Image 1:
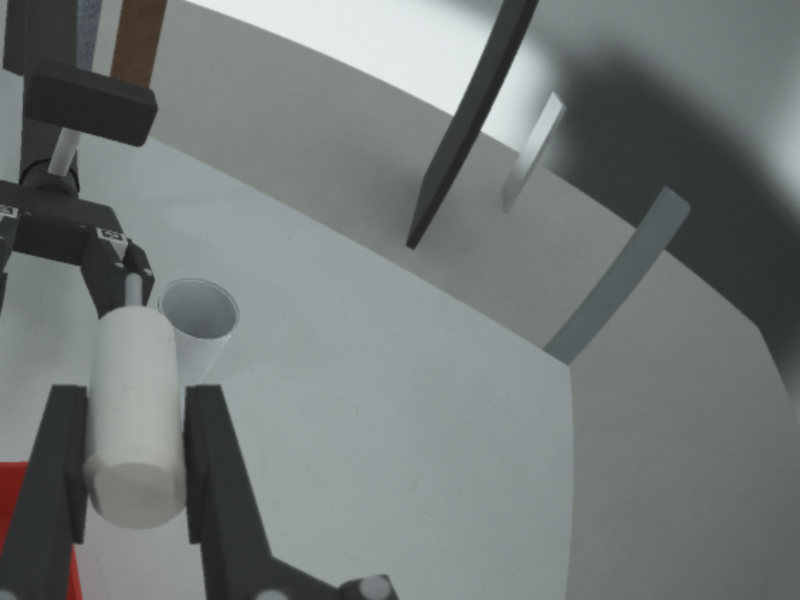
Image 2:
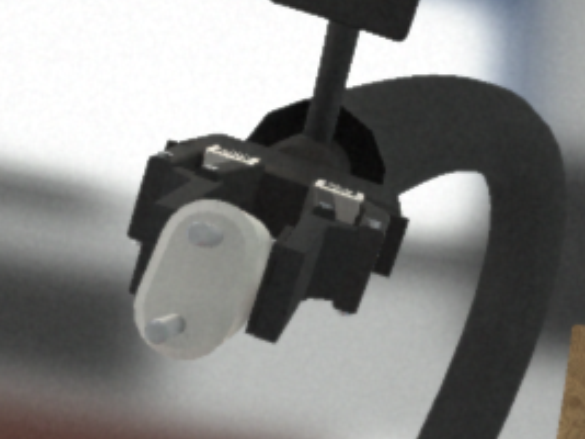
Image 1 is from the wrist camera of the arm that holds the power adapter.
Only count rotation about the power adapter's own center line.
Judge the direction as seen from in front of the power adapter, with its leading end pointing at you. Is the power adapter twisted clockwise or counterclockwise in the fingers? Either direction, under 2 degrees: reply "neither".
clockwise
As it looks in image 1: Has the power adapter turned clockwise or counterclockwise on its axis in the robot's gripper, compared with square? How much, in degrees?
counterclockwise, 5 degrees
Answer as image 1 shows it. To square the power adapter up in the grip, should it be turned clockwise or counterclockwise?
clockwise
